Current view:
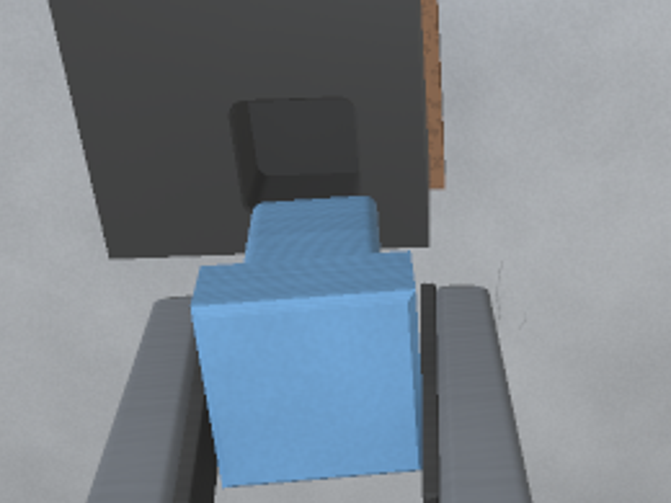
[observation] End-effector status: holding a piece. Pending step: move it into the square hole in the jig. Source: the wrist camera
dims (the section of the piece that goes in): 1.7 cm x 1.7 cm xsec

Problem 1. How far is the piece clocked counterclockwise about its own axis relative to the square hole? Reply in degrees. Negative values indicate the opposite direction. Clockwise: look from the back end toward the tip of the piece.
0.0
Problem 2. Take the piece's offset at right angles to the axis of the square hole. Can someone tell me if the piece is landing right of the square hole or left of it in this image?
It's landing right of it.
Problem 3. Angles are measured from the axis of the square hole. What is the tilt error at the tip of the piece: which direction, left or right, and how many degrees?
Left, 3.2°
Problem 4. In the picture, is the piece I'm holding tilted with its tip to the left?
Yes
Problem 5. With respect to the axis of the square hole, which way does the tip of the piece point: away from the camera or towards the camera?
Away
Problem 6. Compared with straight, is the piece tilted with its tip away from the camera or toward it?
It's tilted with its tip away from the camera.
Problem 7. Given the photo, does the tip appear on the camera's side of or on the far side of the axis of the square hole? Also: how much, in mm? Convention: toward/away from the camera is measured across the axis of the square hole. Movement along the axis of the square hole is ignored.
Far side, 7 mm
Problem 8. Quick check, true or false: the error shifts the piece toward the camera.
False
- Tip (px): (319, 255)
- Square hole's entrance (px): (298, 158)
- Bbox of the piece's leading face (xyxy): [250, 194, 384, 314]
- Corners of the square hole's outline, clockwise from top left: (229, 104), (352, 99), (362, 209), (246, 214)
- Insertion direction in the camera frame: [-0.02, -0.55, 0.84]
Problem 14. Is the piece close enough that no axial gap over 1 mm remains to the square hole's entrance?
No
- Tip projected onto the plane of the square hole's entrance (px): (328, 208)
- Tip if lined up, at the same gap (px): (286, 203)
